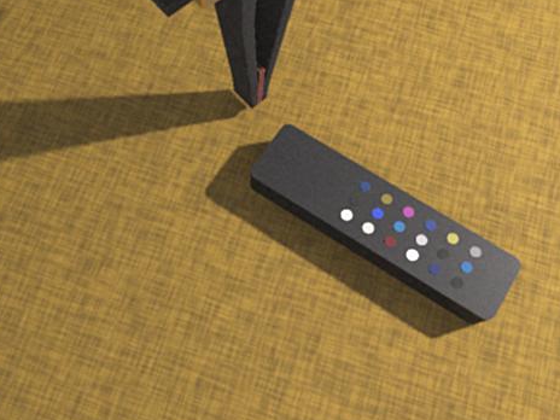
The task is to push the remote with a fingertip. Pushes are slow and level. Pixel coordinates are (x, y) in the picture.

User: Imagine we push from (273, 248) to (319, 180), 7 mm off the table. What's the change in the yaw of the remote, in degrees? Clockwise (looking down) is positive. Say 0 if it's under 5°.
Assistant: 21

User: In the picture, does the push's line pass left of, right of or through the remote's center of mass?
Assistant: Left of it

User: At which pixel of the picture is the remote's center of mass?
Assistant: (378, 222)

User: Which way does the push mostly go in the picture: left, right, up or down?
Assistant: up
